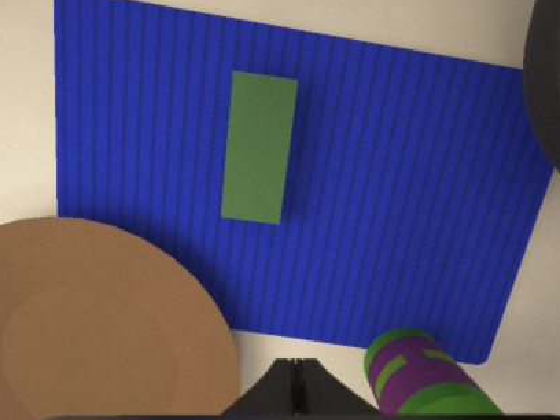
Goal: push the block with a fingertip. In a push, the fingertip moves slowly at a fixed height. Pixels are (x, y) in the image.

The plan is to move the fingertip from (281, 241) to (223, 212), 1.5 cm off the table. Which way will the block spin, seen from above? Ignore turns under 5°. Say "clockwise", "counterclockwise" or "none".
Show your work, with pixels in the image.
In the image, it goes mostly left.
The center of mass is at (258, 153).
The push's line passes below the center of mass.
Pushing left, below the center of mass, turns it clockwise.
Answer: clockwise
